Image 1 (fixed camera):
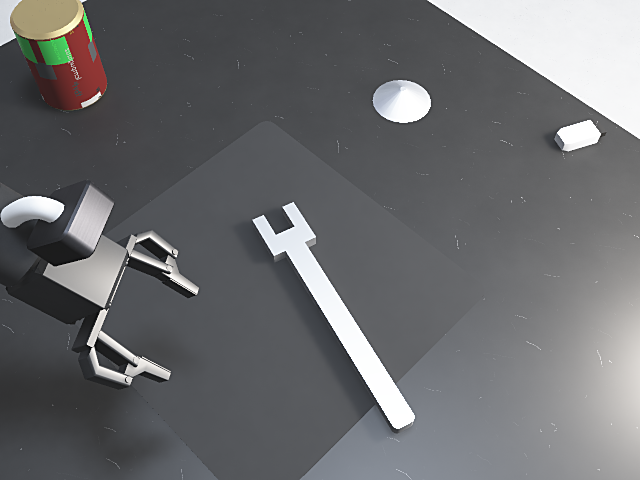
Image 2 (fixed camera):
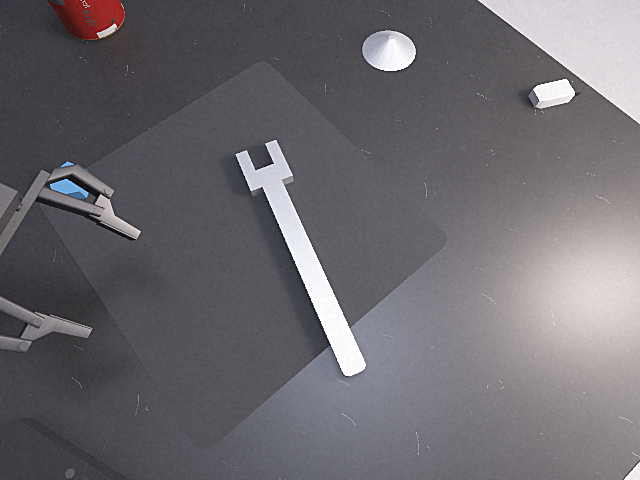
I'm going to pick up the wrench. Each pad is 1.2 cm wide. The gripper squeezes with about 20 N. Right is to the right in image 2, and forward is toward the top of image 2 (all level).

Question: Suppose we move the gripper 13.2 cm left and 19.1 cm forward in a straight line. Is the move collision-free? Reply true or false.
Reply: true
